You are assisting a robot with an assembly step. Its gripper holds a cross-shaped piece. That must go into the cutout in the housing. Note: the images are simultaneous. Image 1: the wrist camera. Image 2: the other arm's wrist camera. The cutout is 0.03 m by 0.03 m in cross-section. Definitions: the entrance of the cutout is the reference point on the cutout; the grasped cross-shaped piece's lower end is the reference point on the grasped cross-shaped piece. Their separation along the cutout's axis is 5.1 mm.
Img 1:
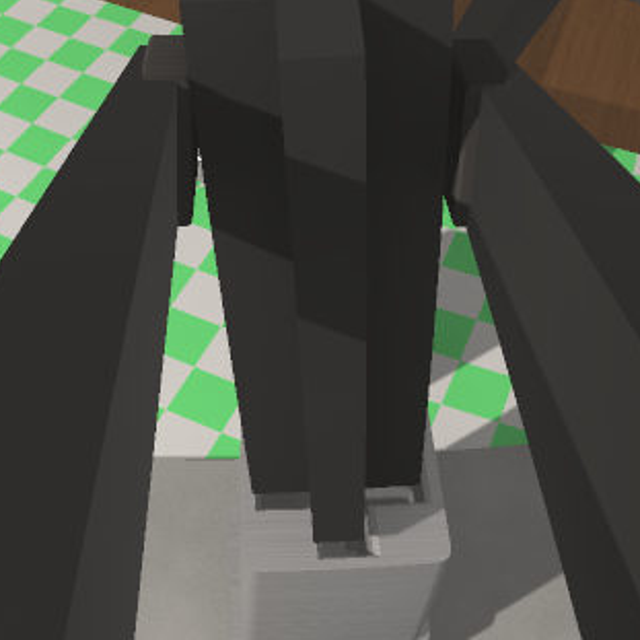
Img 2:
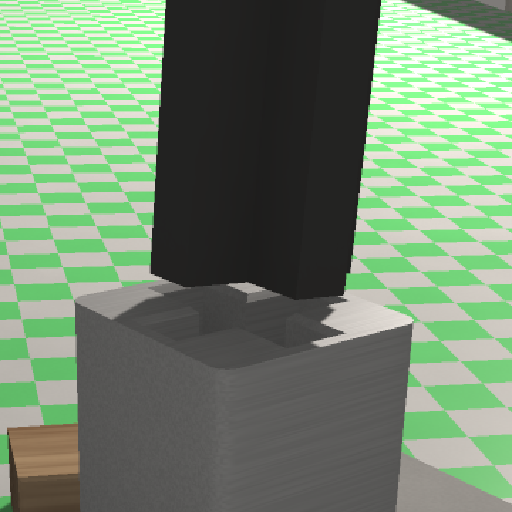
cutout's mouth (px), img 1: (342,483)
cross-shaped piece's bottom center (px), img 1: (335,470)
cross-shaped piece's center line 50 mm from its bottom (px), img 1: (329,307)
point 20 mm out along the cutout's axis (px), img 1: (351,426)
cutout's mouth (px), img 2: (242,309)
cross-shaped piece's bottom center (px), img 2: (252,273)
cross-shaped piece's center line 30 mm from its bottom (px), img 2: (272,53)
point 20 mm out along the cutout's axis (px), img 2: (247,170)
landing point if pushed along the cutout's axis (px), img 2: (251,307)
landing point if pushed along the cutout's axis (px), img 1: (333,483)
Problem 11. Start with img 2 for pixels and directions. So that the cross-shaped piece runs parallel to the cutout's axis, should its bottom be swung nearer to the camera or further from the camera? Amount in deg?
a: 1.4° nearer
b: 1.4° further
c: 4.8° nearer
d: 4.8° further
d
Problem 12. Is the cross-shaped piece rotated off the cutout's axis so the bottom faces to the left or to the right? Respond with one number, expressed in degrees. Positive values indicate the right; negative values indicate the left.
-2.9
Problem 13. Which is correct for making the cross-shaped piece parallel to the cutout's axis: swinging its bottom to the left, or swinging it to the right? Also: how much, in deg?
right, 2.9°
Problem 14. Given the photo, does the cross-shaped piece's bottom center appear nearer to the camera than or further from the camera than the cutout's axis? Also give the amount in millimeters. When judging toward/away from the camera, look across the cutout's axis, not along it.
further, 1.0 mm
